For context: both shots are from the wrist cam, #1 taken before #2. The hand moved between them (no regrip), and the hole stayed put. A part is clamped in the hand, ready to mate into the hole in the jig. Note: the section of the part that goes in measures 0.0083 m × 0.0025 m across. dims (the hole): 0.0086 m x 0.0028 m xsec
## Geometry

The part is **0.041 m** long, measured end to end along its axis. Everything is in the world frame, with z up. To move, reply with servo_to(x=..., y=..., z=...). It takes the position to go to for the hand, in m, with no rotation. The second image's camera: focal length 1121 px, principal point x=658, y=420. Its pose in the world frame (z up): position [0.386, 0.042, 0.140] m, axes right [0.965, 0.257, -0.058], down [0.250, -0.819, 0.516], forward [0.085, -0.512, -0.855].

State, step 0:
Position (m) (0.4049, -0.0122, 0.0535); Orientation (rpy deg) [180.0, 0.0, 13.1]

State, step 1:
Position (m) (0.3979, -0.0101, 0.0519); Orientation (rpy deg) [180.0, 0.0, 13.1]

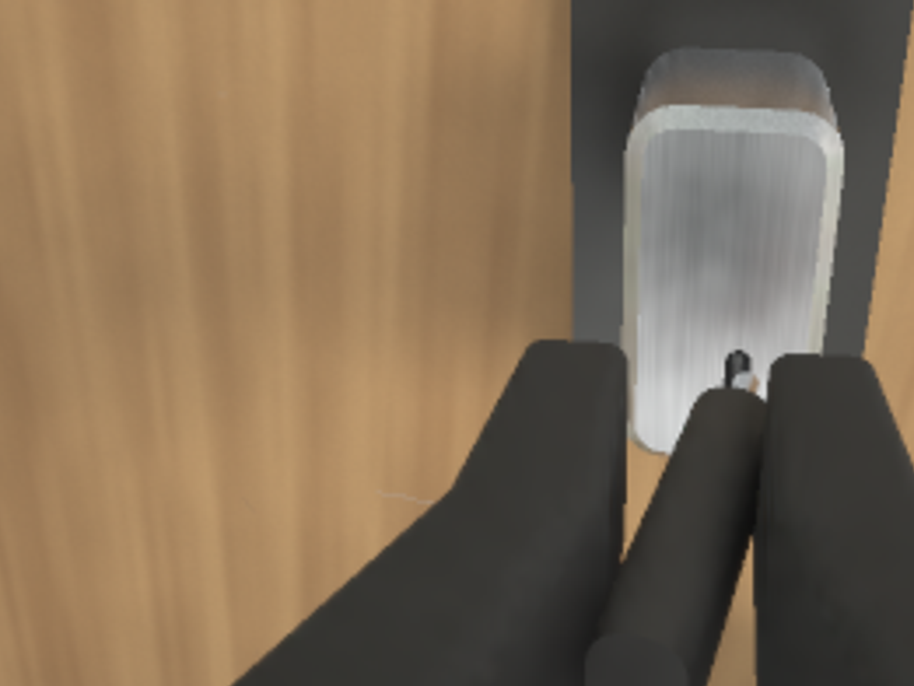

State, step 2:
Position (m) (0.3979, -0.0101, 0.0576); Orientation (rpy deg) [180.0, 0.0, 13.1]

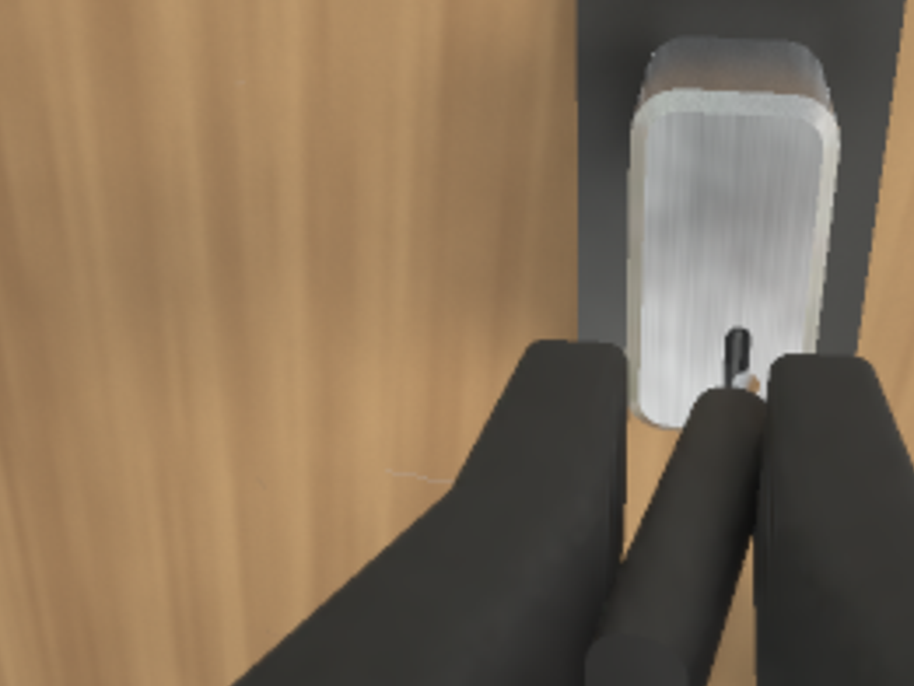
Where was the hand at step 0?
(0.4049, -0.0122, 0.0535)
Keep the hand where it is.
servo_to(x=0.3979, y=-0.0101, z=0.0576)
